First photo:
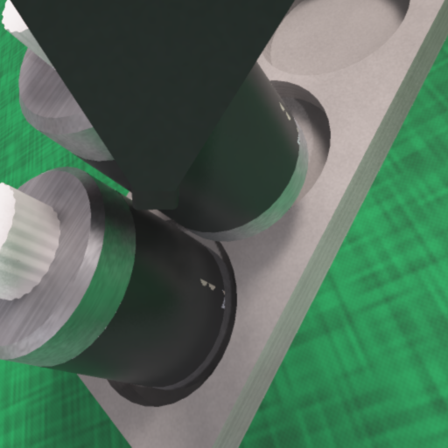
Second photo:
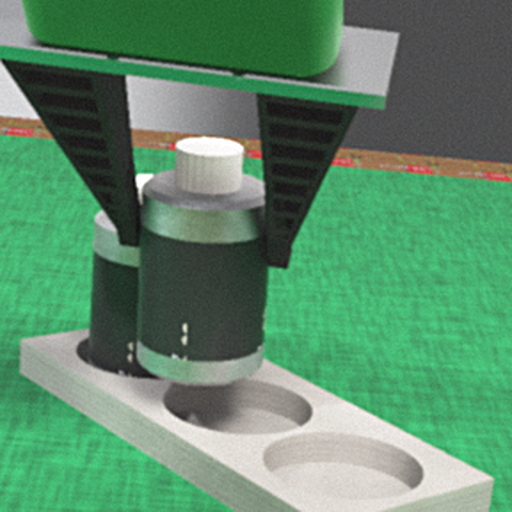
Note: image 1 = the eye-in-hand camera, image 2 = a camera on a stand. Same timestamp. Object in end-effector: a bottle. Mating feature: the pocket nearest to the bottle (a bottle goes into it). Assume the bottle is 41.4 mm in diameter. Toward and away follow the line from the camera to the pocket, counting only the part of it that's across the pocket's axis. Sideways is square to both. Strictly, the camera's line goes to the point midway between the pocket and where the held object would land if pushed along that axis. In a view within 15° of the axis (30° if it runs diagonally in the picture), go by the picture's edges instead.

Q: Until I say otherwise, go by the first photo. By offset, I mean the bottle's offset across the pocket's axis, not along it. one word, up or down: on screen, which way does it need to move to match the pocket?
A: up
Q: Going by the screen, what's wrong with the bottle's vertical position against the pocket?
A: It's low
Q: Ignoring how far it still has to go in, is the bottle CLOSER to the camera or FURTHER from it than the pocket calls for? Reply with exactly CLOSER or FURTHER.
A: CLOSER
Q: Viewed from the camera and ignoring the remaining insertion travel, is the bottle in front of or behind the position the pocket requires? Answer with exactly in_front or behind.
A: in_front
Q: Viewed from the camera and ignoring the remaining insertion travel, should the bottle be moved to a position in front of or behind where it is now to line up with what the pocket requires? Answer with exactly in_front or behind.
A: behind
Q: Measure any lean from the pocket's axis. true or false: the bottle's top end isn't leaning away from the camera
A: true
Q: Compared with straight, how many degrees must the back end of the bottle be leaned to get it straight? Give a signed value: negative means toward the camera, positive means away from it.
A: +3°
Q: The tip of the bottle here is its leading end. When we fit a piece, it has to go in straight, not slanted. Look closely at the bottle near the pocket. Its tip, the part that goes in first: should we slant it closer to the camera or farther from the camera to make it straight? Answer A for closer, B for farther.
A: A
